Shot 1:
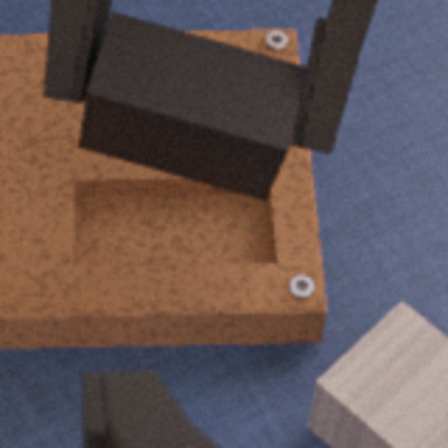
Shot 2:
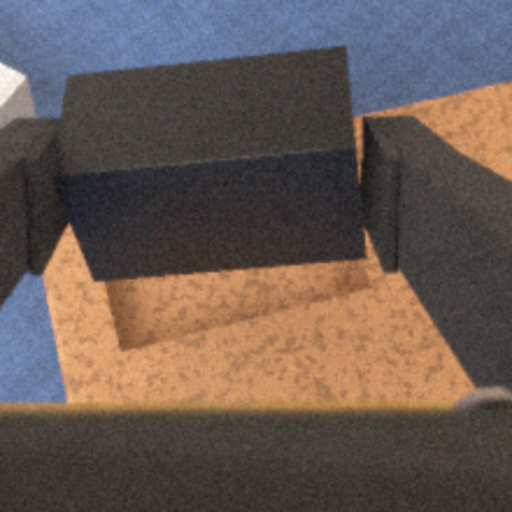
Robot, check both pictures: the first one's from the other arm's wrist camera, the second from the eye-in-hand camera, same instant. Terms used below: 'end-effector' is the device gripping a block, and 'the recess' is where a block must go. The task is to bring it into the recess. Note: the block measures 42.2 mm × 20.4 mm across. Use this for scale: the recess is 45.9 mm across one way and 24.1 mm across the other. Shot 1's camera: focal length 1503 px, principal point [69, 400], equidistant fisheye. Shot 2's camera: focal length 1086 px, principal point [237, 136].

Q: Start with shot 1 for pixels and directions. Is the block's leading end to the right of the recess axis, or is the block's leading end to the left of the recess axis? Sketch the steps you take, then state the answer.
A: Leading end at [183, 134], recess at [173, 220]
Gap along the axis ≈ 25.0 mm
Pushed straight in, it lands at [180, 200]
Its miss has a component of 6.0 px to the right
Scale that way ≈ 4.33 px/mm
Offset = 6.0 / 4.33 = 1.4 mm
=> right
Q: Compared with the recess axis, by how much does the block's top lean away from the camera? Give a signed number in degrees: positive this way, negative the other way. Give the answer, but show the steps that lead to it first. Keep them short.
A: If it were straight, the block would be seen about 38° from end-on
It's seen about 28° from end-on
Its top leans 38 - 28 = 10° nearer to the camera, so its leading end points further from the camera
=> -10
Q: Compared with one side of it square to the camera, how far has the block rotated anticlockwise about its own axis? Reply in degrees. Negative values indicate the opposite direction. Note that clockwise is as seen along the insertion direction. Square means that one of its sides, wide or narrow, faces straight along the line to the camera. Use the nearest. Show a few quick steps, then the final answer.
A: Across its leading end, its midline runs from [89, 108] to [275, 161]
Square to the camera, that would run from [90, 107] to [275, 163]
So it's rolled about 1° anticlockwise
=> 1
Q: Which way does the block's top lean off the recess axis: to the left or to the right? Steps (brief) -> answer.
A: Leading end at [183, 134]
20 mm back along its center line: [196, 91]
If it were straight, that would be at [185, 75]
The difference has a component of 11.4 px to the right
At about 4.84 px/mm, that's 11.4 / 4.84 = 2.4 mm
Its top leans asin(2.4 / 20) = 7° that way, so its leading end points to the left
=> right
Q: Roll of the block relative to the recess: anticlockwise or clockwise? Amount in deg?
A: 15 deg clockwise
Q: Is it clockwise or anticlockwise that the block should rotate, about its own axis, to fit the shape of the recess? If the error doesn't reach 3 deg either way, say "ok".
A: anticlockwise
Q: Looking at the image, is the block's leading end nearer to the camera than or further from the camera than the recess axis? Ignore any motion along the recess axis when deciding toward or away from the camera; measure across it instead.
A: further
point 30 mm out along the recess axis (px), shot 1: [176, 141]
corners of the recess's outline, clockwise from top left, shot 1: [73, 180], [269, 177], [277, 263], [74, 266]
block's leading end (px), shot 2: [229, 219]
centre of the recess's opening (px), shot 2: [230, 260]
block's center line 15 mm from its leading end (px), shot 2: [214, 156]
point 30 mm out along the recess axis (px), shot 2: [230, 171]
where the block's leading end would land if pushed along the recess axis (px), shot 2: [229, 289]
